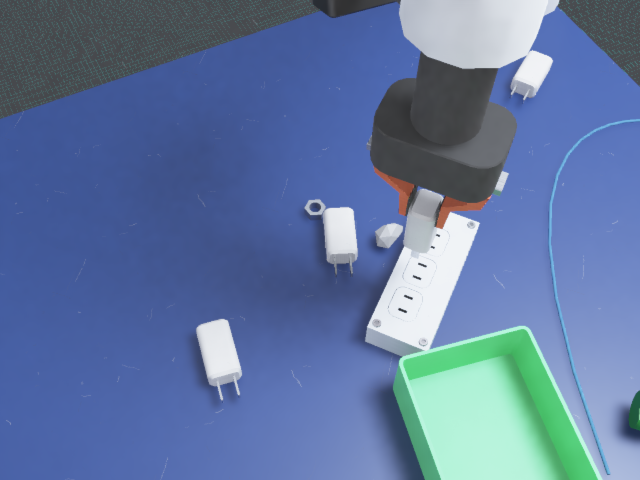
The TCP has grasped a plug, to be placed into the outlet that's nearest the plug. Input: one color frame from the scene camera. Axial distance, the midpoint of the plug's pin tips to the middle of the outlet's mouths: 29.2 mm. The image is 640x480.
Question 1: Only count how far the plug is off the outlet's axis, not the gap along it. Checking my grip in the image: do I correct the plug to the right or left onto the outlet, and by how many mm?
Right, 5.4 mm
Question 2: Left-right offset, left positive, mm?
5.4 mm
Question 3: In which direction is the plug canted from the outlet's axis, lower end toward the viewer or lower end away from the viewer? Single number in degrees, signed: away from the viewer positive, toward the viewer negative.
1
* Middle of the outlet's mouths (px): (419, 271)
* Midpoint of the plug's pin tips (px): (417, 250)
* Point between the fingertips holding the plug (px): (424, 211)
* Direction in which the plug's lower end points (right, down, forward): [0.01, 0.54, 0.84]
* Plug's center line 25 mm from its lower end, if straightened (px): (421, 232)
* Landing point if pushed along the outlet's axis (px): (412, 270)
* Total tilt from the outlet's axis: 1°
